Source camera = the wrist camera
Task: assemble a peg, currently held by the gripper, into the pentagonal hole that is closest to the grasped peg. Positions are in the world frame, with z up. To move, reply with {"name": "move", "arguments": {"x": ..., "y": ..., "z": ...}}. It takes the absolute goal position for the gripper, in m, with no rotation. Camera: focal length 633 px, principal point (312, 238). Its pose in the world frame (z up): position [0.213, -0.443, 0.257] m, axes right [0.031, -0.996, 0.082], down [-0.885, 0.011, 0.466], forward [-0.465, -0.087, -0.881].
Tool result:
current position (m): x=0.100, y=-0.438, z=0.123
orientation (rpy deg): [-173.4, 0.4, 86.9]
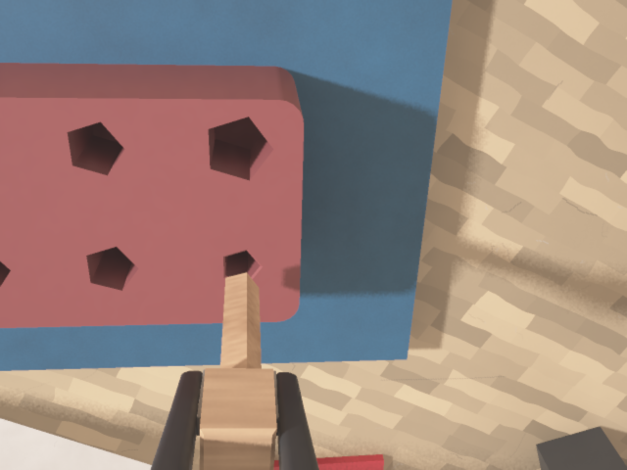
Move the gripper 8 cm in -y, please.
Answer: {"name": "move", "arguments": {"x": 0.100, "y": -0.518, "z": 0.123}}
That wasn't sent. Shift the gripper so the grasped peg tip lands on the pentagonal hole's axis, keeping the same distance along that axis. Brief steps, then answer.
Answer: Now at x=0.100, y=-0.438, z=0.123
Move by x=-0.001, y=0.000, z=0.000
x: 0.100 - 0.001 = 0.099
y: -0.438 + 0.000 = -0.438
z: 0.123 + 0.000 = 0.123
=> {"name": "move", "arguments": {"x": 0.099, "y": -0.438, "z": 0.123}}
